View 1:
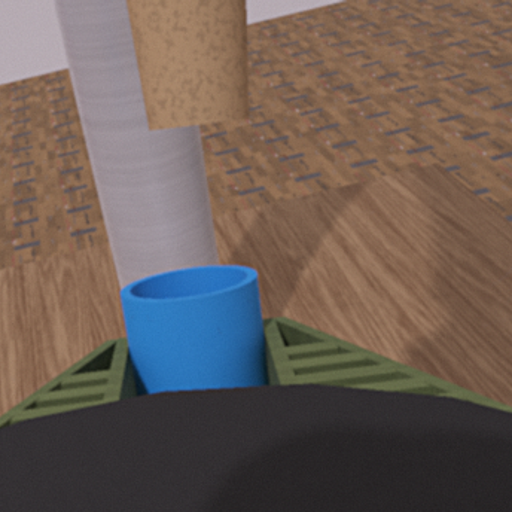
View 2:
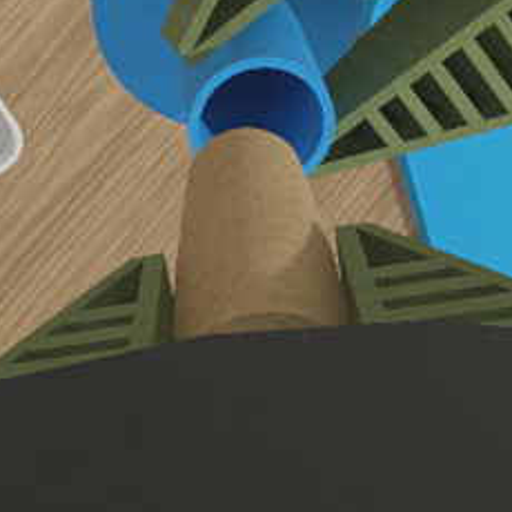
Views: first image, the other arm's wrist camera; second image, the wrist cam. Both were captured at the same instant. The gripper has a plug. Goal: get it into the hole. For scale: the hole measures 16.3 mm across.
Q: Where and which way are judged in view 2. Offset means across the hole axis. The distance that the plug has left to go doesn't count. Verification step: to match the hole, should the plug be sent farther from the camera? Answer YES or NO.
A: YES

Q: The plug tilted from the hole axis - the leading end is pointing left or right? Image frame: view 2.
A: Right

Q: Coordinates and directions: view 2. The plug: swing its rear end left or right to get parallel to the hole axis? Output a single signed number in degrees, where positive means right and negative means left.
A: 2.8
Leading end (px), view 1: (198,124)
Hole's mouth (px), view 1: (188,282)
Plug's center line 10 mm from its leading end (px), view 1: (190,44)
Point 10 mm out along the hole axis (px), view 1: (177,210)
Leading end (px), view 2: (245,181)
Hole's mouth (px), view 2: (261,127)
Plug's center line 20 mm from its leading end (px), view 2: (254,268)
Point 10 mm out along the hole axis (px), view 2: (270,159)
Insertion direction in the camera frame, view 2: [-0.03, -0.51, 0.86]
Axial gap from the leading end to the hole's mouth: 20.5 mm
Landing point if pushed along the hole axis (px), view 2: (229,112)
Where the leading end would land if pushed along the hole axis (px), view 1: (218,275)

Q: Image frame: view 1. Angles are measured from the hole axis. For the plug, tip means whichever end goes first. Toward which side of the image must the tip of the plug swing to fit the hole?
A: Right

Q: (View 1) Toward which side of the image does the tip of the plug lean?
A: Left
